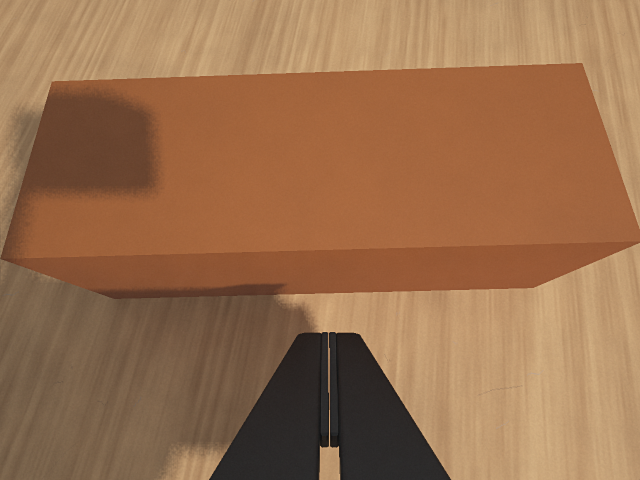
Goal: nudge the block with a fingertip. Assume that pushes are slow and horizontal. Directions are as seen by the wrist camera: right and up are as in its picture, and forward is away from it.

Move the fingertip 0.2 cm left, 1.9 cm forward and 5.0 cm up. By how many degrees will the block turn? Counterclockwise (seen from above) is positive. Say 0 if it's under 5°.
0

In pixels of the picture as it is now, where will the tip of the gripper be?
(320, 164)

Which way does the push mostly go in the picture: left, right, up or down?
up

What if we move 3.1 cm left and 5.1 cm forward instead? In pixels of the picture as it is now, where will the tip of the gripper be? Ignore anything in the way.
(249, 304)

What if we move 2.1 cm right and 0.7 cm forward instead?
(402, 331)
